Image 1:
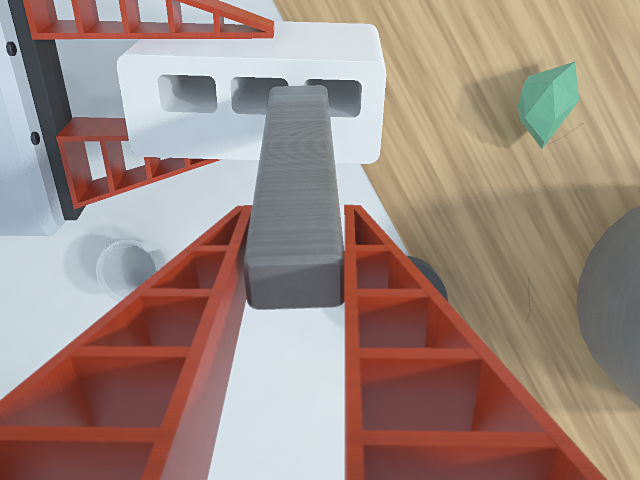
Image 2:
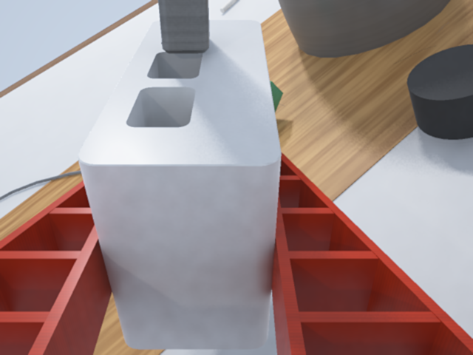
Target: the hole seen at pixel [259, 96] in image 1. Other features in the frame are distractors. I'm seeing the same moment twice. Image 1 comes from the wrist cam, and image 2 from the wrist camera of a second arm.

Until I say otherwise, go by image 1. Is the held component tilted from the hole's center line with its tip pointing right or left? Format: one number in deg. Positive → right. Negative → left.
-3.3
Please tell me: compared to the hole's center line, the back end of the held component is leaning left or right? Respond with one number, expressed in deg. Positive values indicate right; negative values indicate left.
3.3
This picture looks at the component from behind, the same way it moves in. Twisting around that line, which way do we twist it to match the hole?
Clockwise.
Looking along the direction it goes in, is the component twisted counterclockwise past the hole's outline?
Yes.
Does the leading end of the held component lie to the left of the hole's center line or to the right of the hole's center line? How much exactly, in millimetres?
Right, 14 mm
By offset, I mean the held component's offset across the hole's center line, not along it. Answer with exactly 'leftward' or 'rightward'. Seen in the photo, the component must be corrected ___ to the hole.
leftward
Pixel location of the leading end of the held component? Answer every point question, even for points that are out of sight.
(299, 103)
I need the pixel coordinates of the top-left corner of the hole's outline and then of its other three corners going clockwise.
(229, 76), (288, 78), (289, 115), (232, 113)
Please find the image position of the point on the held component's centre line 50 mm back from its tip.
(297, 165)
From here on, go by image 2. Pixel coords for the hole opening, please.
(176, 64)
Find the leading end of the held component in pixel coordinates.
(187, 45)
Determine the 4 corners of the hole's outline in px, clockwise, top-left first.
(157, 51), (203, 51), (198, 78), (145, 78)
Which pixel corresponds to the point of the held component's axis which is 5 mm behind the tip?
(186, 27)
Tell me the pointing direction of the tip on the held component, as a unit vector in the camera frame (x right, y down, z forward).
[0.00, 0.85, 0.53]
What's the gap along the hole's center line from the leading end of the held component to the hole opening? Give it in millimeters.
1 mm
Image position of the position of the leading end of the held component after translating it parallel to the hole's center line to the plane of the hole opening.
(187, 47)
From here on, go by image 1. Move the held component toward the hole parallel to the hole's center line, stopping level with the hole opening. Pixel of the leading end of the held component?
(299, 102)
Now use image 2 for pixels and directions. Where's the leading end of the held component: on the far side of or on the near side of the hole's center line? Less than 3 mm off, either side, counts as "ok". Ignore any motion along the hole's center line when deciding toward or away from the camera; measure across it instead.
Far side
